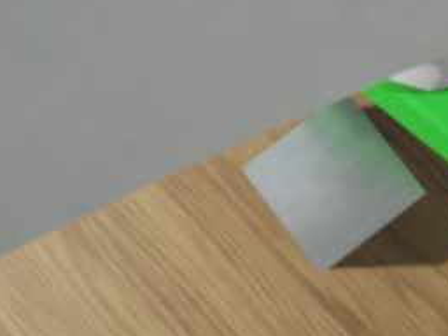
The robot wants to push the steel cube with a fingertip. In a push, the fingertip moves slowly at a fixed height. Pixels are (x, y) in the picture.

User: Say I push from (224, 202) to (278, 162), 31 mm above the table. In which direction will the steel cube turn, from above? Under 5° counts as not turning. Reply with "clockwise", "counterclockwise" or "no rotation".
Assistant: clockwise

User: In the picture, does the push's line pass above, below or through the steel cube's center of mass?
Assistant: Above it

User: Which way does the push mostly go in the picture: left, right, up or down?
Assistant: right
